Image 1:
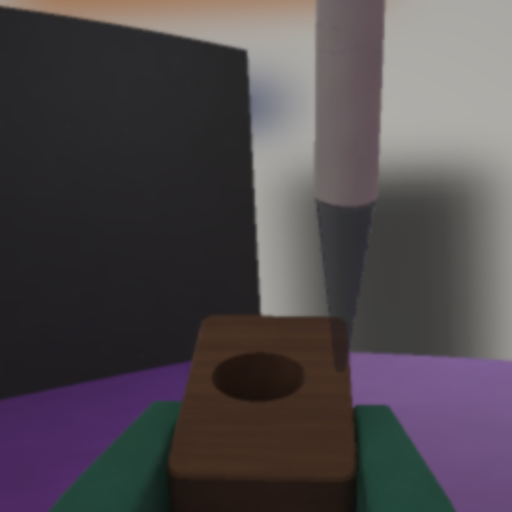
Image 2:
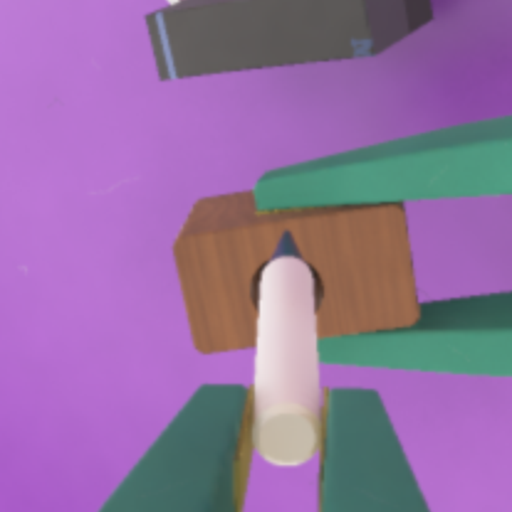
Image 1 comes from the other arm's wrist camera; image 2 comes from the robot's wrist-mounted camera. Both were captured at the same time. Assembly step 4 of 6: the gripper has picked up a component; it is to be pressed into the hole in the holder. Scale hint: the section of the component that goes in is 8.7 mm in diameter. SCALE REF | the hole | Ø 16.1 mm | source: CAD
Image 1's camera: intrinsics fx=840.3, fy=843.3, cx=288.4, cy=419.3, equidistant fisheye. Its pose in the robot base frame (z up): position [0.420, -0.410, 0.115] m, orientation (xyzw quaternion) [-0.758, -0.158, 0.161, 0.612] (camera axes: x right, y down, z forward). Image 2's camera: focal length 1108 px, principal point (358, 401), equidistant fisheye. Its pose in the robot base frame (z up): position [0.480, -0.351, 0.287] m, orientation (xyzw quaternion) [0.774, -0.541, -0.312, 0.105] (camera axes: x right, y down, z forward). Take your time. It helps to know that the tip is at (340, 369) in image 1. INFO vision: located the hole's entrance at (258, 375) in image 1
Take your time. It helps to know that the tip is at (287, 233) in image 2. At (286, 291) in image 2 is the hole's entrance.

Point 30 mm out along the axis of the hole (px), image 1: (256, 208)
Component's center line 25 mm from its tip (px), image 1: (344, 231)
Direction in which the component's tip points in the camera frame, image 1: [0.00, 0.79, 0.61]
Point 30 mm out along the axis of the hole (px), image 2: (277, 343)
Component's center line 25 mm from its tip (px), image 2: (287, 270)
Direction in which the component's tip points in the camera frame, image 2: [-0.06, -0.42, 0.90]
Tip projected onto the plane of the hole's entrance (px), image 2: (288, 229)
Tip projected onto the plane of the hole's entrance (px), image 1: (339, 385)
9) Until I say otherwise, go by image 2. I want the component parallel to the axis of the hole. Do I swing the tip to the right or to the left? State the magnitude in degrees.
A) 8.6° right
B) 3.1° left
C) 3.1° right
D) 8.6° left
C
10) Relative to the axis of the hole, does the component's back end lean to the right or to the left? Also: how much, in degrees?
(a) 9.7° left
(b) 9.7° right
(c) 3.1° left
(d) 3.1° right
d
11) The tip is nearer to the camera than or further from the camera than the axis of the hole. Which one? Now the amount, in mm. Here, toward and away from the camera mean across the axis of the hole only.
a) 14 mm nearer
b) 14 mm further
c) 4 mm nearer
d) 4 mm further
a
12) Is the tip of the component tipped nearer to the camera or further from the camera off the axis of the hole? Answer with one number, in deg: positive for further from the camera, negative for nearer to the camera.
0.8
